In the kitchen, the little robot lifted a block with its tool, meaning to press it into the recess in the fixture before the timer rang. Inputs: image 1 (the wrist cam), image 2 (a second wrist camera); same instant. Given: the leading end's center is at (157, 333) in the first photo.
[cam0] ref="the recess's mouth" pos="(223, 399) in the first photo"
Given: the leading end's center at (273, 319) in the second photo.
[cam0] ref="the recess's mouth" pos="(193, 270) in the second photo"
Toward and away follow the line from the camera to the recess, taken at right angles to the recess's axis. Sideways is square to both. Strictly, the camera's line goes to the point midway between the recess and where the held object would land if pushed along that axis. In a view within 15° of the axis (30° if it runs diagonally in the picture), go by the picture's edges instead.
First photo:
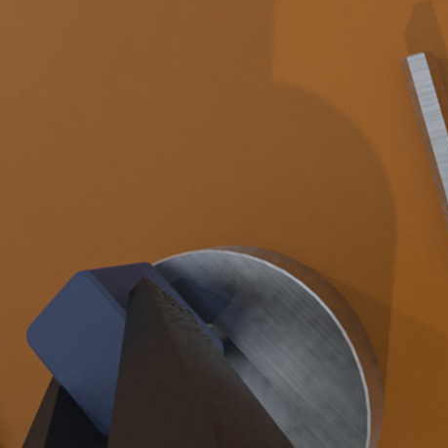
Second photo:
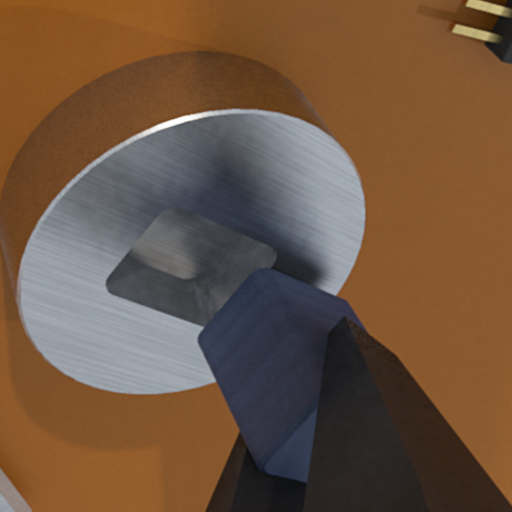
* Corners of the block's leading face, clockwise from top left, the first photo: (146, 261), (225, 349), (170, 407), (94, 318)
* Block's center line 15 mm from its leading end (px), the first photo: (124, 344)
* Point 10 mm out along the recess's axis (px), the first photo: (206, 411)
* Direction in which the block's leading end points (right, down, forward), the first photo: [0.42, 0.12, 0.90]
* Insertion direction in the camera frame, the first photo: [0.39, 0.11, 0.91]
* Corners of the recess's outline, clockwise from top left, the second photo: (169, 202), (283, 252), (215, 331), (97, 289)
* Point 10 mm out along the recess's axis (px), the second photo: (214, 314)
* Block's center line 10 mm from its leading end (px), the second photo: (299, 363)
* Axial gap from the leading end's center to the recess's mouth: 3.9 mm
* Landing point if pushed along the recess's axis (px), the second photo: (265, 303)
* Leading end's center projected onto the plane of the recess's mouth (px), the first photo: (165, 330)
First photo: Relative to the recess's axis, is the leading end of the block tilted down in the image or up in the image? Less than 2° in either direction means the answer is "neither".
neither
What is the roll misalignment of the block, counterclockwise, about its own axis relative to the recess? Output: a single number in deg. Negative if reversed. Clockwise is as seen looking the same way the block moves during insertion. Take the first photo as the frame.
-0.7
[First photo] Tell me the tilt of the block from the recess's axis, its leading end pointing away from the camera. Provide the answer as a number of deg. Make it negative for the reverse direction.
-1.3
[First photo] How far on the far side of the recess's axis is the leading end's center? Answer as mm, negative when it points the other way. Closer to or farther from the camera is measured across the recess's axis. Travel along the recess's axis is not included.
4.2
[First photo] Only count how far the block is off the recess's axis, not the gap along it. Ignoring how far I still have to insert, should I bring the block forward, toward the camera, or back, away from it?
I should bring it forward.
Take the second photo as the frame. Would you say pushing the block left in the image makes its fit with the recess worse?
No
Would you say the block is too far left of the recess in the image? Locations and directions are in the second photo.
No
